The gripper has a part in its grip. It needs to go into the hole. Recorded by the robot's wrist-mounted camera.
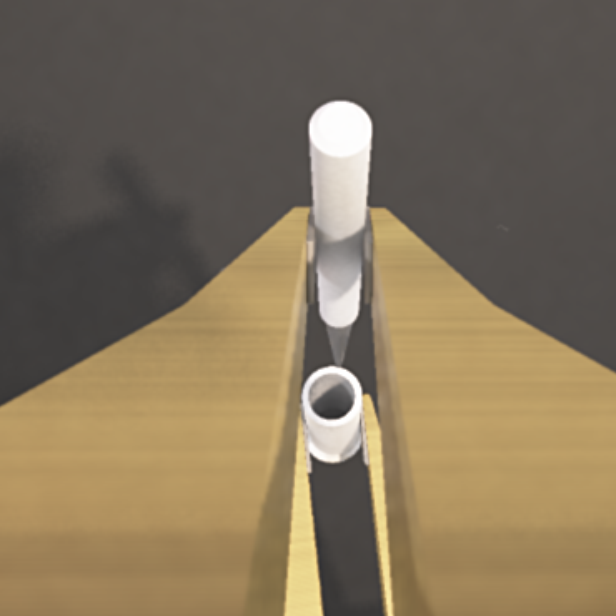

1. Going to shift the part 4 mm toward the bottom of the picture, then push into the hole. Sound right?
Yes. It's already straight, so go ahead.
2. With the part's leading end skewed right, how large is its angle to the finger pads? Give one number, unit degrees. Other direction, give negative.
0
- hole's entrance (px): (332, 396)
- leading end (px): (338, 366)
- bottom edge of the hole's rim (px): (331, 420)
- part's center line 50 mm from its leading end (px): (339, 290)
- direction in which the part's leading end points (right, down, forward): [-0.03, 0.39, 0.92]
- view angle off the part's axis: 14°
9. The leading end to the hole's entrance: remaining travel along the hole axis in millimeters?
Hard to tell when looking along the axis: about 0 to 17 mm. A look from the side would settle it.
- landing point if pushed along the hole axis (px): (338, 378)
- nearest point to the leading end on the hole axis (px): (331, 385)
